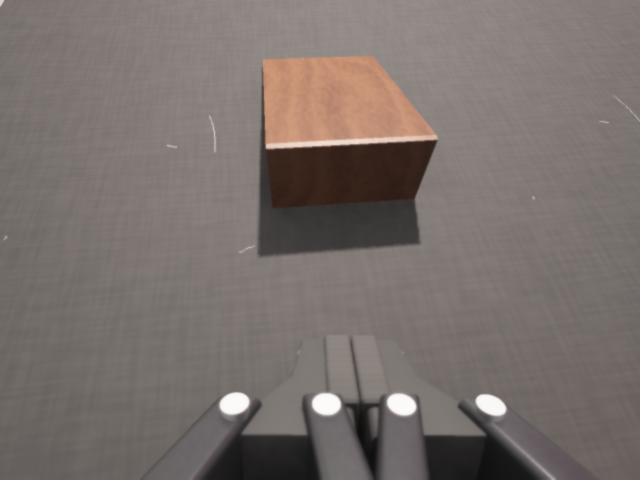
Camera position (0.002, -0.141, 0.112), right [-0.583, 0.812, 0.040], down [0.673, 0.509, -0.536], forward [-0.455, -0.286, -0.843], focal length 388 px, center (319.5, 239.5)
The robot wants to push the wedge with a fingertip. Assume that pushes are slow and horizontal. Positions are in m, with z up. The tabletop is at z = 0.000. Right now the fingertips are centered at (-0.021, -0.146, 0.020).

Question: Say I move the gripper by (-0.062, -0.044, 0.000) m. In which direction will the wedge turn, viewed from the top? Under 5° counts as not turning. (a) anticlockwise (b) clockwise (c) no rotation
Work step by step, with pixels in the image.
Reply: The push goes from (347, 377) to (339, 144).
In the image, it goes mostly up.
The center of mass is at (335, 123). Projected to the push's height, it's at (337, 103).
The push's line passes through the center of mass.
Pushing up, through the center of mass, slides it with almost no turn.
Answer: c
